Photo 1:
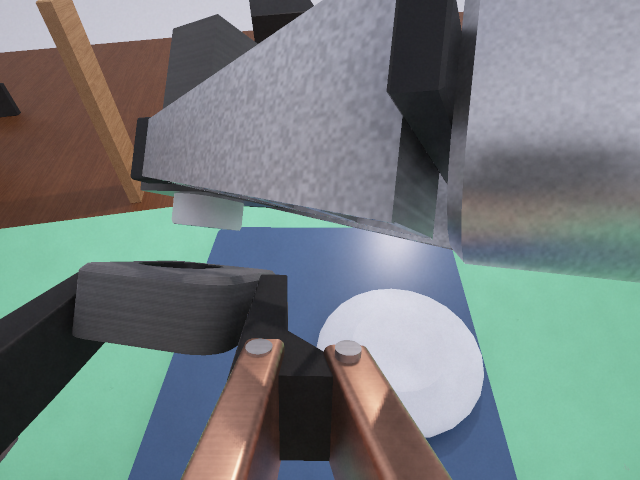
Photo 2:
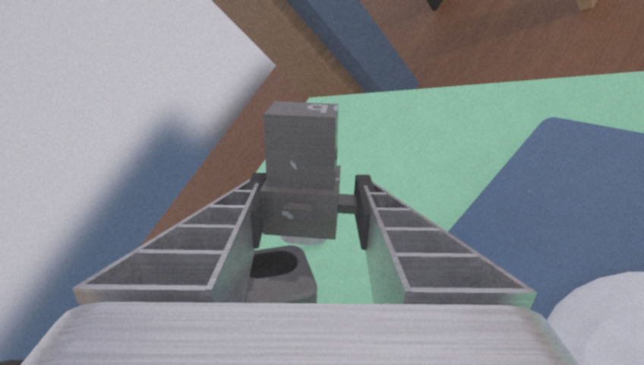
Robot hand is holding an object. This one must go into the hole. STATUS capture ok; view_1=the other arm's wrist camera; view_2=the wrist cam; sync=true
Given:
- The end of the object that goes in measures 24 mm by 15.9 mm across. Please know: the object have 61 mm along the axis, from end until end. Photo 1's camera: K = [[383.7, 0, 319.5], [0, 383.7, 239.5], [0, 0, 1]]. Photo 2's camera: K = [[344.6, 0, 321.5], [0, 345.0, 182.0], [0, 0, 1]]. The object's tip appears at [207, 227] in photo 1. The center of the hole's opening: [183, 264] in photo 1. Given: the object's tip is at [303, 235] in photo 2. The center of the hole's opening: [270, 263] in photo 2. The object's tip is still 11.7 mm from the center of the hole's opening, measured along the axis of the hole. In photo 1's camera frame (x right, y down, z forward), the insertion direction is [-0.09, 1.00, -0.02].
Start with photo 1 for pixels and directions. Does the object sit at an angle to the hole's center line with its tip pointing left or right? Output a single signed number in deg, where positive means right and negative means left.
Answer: 0
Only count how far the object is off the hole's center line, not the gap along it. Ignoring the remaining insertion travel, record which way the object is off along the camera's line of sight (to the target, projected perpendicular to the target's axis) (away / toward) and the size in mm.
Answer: Away, 16 mm
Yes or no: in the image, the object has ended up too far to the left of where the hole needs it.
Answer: No
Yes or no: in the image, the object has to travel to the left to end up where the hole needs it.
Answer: Yes
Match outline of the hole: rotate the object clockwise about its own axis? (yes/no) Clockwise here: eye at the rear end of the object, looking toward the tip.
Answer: No
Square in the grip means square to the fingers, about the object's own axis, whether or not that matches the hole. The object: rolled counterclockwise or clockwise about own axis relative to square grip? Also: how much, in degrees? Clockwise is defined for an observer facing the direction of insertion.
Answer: 6° clockwise
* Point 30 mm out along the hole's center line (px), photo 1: [194, 159]
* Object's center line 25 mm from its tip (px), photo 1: [215, 151]
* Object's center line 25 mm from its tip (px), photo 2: [303, 188]
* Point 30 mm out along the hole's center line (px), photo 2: [267, 208]
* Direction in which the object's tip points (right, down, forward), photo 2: [-0.02, 0.89, 0.45]
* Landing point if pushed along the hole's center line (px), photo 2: [303, 254]
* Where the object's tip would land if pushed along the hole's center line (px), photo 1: [204, 263]
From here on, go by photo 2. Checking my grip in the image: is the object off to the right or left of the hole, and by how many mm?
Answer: Right, 16 mm
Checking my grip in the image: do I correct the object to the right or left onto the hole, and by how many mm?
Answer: Left, 16 mm
